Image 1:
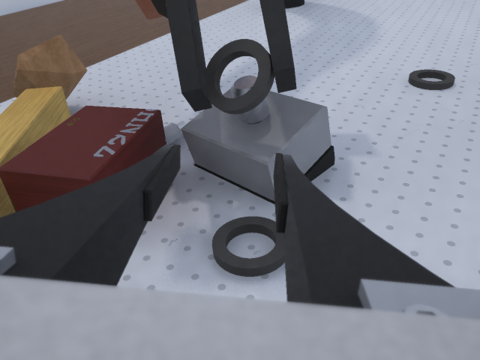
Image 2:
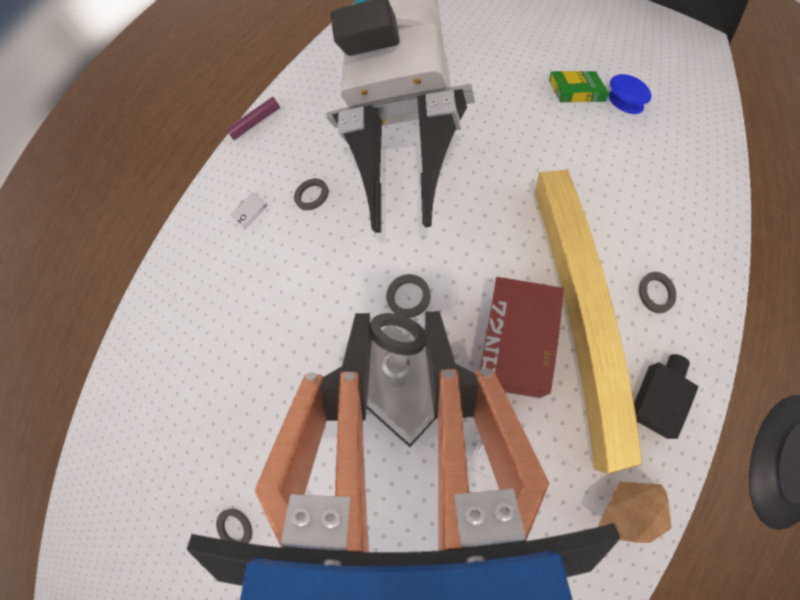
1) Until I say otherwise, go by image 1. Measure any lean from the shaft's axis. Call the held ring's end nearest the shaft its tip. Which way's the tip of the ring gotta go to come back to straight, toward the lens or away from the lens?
Toward
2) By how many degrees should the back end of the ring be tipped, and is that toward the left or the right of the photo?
20°, toward the right.
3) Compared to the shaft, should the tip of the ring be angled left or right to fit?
Left.
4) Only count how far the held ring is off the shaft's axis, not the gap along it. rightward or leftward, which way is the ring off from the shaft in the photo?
leftward
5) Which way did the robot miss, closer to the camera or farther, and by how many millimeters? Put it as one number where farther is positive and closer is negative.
-11.0 mm
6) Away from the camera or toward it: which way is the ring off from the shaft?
toward
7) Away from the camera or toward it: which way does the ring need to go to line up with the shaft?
away
